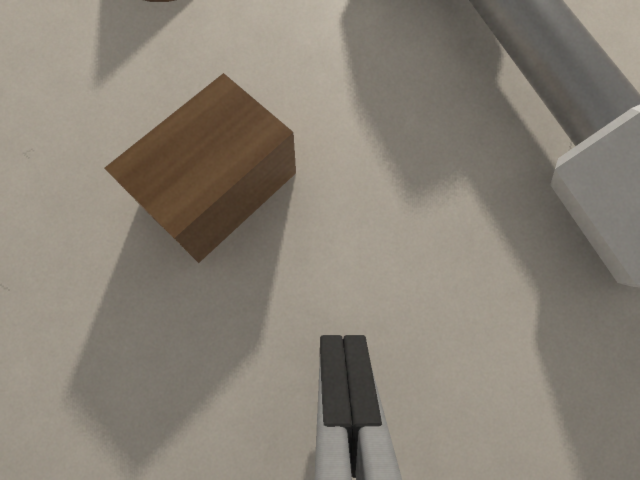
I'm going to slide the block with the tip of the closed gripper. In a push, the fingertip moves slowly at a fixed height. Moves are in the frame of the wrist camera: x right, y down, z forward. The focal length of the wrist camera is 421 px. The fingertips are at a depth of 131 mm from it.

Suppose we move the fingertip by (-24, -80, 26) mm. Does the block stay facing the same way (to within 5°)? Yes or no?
No

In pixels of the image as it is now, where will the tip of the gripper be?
(272, 124)

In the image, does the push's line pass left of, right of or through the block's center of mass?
Right of it

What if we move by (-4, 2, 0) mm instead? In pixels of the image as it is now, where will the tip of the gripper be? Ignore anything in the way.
(328, 363)

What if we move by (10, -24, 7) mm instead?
(370, 279)

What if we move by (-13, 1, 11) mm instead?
(300, 352)
